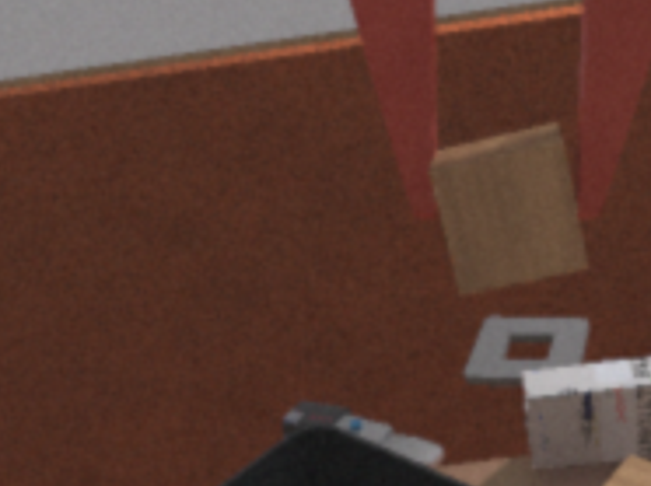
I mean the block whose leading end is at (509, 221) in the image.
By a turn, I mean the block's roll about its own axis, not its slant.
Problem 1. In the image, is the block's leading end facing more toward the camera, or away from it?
toward
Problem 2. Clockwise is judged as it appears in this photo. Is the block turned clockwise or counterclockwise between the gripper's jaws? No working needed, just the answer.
counterclockwise
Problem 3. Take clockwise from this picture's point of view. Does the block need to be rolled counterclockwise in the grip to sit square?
no
